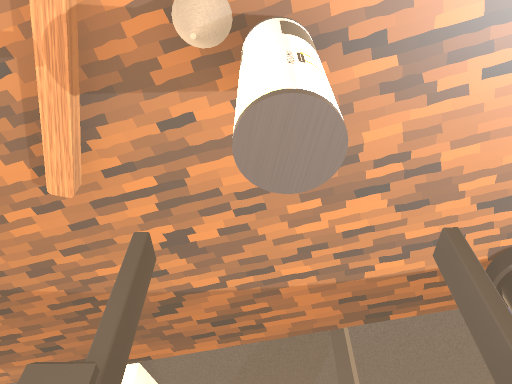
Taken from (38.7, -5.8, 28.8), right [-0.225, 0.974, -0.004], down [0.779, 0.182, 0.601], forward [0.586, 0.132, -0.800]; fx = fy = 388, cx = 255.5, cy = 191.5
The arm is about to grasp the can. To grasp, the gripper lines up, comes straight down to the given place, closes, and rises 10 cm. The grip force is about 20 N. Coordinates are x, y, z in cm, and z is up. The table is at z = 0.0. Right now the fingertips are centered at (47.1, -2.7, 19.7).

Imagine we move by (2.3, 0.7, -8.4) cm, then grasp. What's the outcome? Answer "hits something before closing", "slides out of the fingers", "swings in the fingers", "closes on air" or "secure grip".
slides out of the fingers

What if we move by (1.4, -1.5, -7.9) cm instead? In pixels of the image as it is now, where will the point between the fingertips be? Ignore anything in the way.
(246, 147)

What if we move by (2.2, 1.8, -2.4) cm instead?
(317, 247)

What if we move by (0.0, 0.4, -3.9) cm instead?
(296, 178)

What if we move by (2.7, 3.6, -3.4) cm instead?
(349, 245)

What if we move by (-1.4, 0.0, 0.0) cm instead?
(306, 212)

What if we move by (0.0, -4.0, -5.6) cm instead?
(194, 135)
